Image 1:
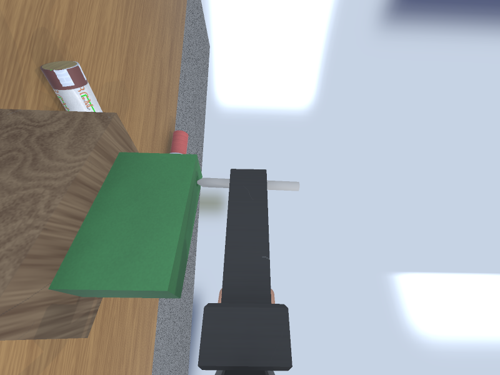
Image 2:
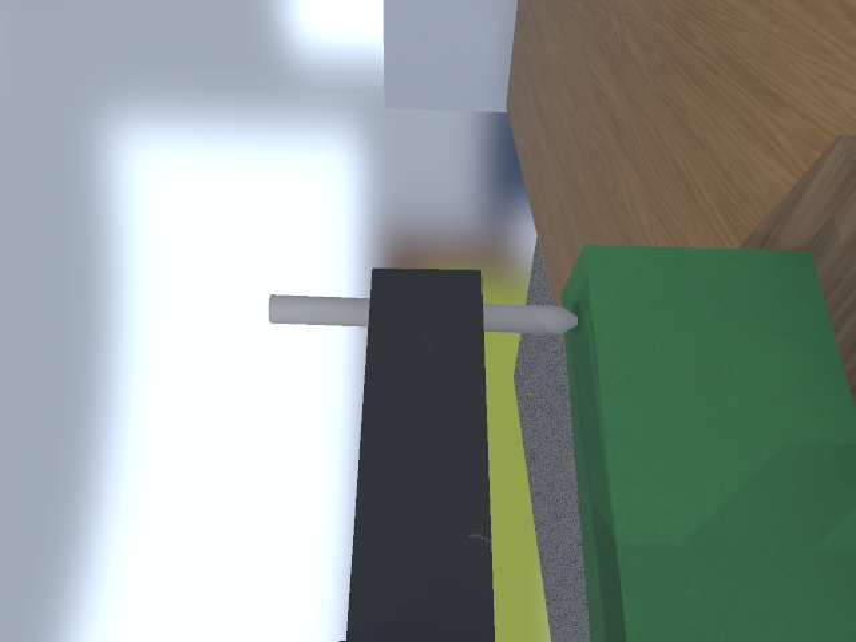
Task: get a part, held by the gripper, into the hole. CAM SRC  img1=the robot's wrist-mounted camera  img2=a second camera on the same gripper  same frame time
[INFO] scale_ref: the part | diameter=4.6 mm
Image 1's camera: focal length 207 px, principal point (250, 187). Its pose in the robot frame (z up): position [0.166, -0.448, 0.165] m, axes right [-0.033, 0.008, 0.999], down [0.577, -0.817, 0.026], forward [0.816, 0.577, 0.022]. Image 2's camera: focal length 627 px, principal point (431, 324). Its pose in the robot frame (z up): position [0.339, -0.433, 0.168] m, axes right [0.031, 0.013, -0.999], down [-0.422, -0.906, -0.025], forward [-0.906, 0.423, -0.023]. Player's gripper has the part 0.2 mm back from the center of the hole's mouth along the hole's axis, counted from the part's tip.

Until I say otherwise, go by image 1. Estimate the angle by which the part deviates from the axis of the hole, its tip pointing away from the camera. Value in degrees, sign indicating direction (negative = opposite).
-1
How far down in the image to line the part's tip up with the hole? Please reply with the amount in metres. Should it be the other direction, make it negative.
-0.001
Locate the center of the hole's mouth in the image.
(197, 181)
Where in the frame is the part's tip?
(197, 182)
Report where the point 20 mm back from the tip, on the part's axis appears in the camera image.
(238, 183)
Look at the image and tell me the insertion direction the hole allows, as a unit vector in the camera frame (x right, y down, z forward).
[-1.00, -0.03, -0.02]
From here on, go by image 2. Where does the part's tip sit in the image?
(576, 320)
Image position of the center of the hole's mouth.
(577, 317)
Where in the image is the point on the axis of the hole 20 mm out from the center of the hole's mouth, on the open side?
(456, 314)
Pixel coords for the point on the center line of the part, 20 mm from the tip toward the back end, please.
(455, 316)
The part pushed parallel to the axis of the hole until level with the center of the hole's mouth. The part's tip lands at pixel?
(577, 320)
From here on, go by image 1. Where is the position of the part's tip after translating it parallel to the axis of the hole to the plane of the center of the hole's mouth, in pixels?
(197, 182)
